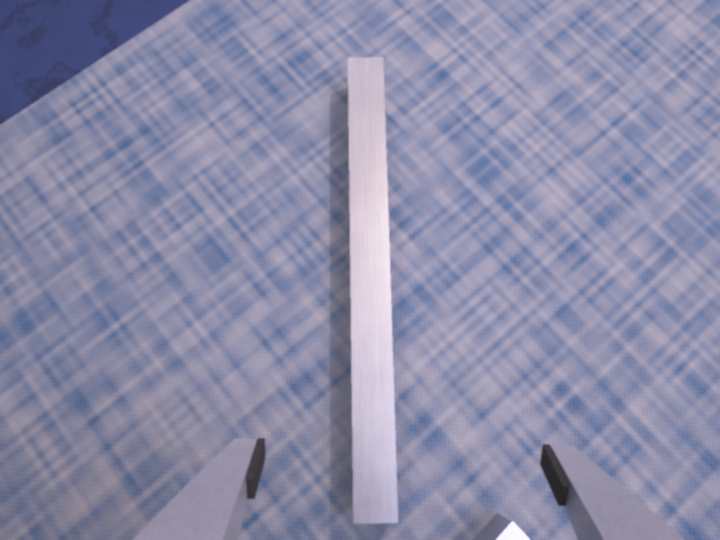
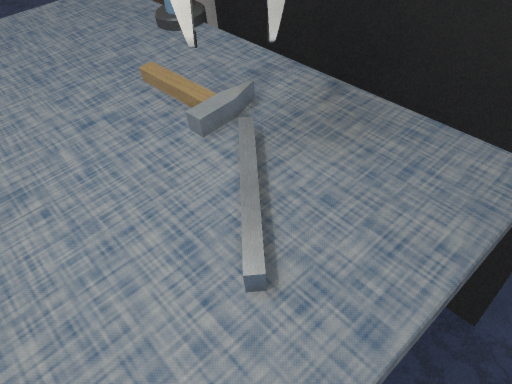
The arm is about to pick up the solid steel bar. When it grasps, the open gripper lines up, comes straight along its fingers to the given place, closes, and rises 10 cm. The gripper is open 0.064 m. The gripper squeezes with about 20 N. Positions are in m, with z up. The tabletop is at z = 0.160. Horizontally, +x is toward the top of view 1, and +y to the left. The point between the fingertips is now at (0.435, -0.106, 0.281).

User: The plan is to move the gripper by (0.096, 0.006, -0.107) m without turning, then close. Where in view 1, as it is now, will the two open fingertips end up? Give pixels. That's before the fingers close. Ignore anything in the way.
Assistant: (299, 223) and (439, 226)

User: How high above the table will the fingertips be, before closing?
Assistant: 0.014 m

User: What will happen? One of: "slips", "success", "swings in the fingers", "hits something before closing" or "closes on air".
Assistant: success

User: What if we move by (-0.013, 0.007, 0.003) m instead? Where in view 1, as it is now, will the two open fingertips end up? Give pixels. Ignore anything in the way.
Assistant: (228, 507) and (518, 514)

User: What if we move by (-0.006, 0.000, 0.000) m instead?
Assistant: (264, 475) and (543, 481)
